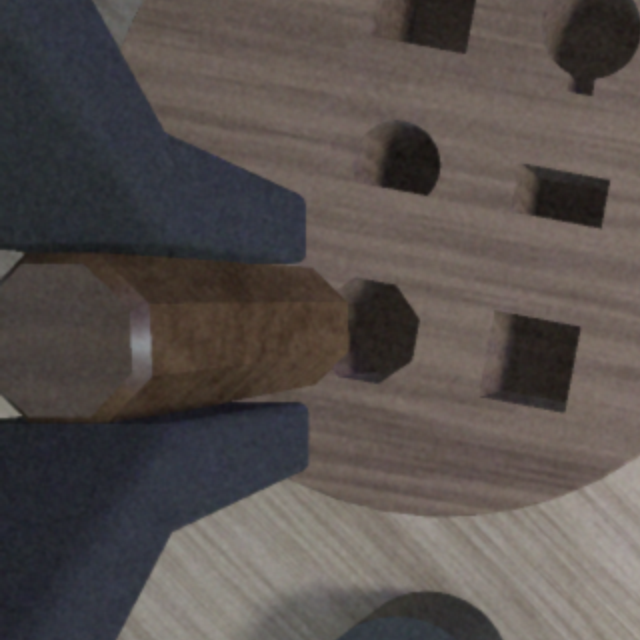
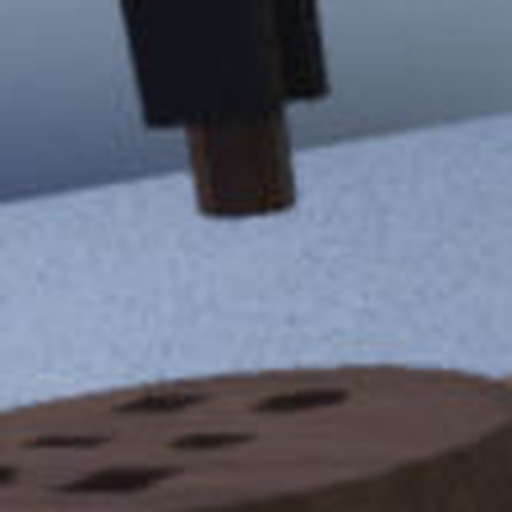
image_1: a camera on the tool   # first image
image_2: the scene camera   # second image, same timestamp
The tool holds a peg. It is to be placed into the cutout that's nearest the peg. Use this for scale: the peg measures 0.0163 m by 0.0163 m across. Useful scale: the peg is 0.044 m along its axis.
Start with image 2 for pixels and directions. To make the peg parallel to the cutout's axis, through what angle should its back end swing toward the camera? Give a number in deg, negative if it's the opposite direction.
2
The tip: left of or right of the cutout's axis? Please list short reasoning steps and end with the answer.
Tip at (248, 213), cutout at (302, 400)
Gap along the axis ≈ 34.3 mm
Pushed straight in, it lands at (281, 402)
Its miss has a component of 20.9 px left
Scale that way ≈ 5.63 px/mm
Offset = 20.9 / 5.63 = 3.7 mm
Answer: Left
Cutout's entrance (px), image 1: (366, 330)
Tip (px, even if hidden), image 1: (294, 325)
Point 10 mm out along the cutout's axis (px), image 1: (342, 330)
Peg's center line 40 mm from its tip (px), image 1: (88, 338)
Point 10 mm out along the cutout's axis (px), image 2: (292, 346)
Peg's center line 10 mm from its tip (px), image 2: (240, 156)
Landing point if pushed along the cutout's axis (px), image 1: (387, 327)
